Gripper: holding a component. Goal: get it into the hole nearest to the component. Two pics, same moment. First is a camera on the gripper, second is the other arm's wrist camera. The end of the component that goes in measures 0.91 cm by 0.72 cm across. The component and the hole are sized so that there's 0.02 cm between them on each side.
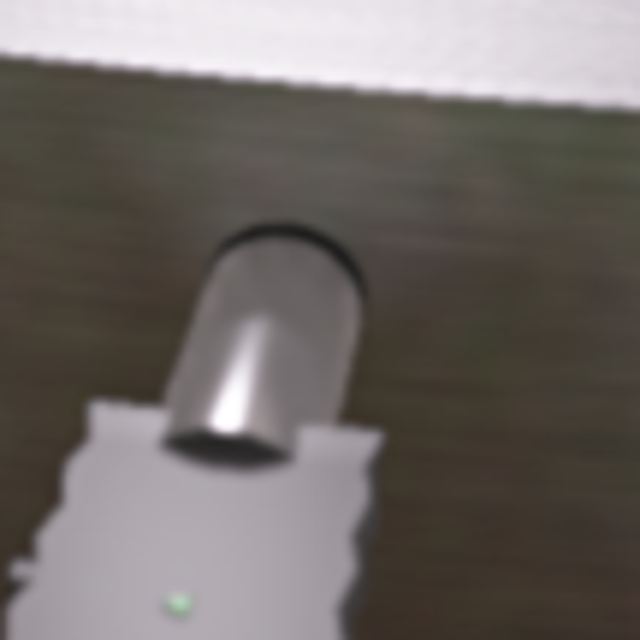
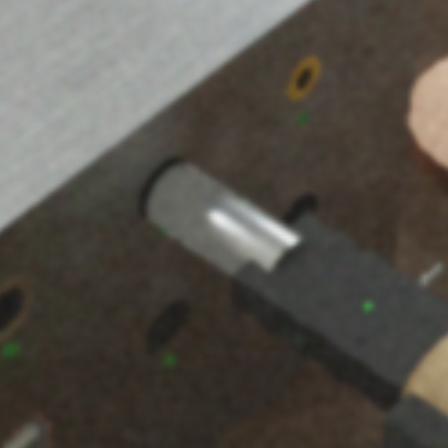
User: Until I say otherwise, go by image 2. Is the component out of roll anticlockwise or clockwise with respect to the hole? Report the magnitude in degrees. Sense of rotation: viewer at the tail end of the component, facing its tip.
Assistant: 0°
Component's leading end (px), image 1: [283, 302]
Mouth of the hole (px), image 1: [286, 291]
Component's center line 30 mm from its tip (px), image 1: [194, 611]
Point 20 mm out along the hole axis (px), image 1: [232, 479]
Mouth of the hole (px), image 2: [162, 188]
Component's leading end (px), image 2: [169, 192]
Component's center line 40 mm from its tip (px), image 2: [407, 349]
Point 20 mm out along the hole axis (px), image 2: [276, 263]
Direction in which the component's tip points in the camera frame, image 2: [-0.74, -0.51, 0.43]
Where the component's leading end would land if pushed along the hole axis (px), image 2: [162, 188]
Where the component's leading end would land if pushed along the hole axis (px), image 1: [286, 291]
